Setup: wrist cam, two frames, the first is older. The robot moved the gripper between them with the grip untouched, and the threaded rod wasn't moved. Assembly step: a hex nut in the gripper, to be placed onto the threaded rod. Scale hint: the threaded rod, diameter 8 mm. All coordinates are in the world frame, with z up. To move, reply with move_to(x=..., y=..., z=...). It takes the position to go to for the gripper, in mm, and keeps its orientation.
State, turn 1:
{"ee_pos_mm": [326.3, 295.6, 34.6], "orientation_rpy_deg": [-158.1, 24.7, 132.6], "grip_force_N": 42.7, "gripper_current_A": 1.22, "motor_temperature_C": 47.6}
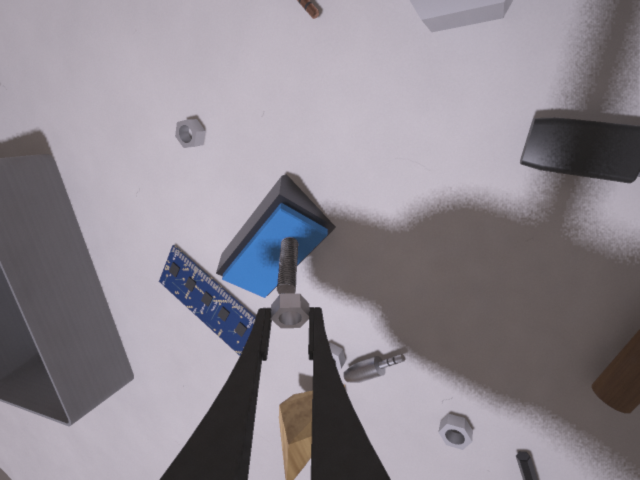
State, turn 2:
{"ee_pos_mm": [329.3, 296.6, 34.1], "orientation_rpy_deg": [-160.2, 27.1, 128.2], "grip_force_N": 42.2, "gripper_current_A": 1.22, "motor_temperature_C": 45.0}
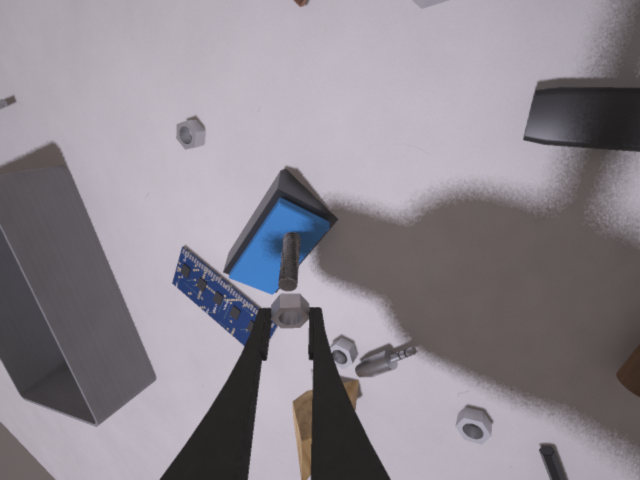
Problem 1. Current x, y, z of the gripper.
[329.3, 296.6, 34.1]
